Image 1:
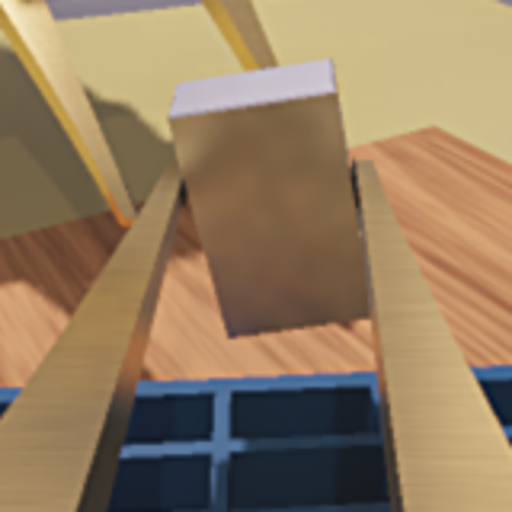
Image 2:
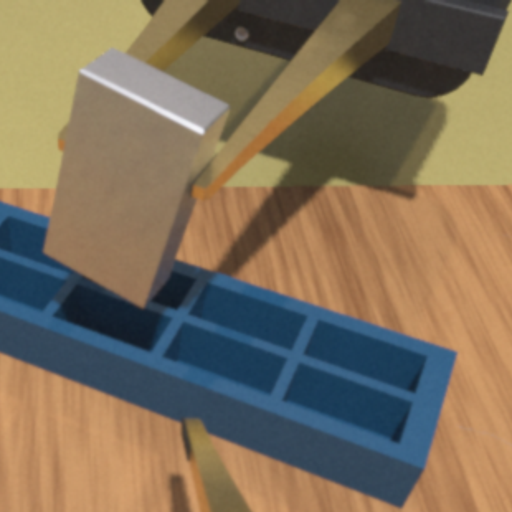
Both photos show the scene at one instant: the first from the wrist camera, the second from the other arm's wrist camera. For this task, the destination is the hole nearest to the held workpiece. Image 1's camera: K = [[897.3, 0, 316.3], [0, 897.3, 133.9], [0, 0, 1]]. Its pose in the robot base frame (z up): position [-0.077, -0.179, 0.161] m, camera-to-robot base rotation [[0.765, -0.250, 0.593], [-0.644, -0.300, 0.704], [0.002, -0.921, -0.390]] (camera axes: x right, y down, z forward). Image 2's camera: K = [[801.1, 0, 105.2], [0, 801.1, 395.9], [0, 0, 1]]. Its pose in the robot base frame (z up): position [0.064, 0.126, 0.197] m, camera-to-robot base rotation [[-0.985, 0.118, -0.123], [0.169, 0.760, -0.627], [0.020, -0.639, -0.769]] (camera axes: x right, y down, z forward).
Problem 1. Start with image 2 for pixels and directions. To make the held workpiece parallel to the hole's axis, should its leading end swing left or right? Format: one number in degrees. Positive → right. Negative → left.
11
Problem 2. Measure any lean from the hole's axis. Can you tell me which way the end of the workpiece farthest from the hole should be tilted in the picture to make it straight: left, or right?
Left
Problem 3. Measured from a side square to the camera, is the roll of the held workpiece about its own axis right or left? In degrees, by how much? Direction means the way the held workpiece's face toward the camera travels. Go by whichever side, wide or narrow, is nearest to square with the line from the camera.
left, 19°
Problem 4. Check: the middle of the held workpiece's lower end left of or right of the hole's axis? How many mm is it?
left, 2 mm
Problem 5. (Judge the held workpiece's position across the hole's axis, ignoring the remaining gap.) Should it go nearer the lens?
No
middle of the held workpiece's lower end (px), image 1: (301, 308)
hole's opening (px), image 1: (302, 411)
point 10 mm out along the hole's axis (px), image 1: (302, 376)
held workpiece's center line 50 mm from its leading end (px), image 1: (258, 114)
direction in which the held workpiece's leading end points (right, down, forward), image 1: [0.16, 0.87, 0.46]
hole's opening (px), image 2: (112, 317)
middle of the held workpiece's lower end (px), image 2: (106, 267)
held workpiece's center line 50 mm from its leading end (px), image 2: (149, 111)
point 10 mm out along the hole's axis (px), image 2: (113, 293)
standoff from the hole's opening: 25 mm
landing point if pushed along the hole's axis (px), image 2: (104, 328)
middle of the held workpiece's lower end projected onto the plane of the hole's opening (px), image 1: (301, 395)
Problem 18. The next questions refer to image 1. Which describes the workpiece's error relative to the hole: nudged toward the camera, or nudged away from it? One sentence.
It's nudged away from the camera.
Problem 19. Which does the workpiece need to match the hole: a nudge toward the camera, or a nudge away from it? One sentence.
It needs a nudge toward the camera.
